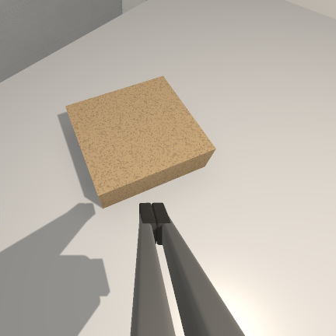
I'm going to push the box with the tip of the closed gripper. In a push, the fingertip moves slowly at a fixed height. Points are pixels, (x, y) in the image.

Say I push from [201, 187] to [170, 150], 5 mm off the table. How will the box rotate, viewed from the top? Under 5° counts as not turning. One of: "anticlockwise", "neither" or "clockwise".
anticlockwise
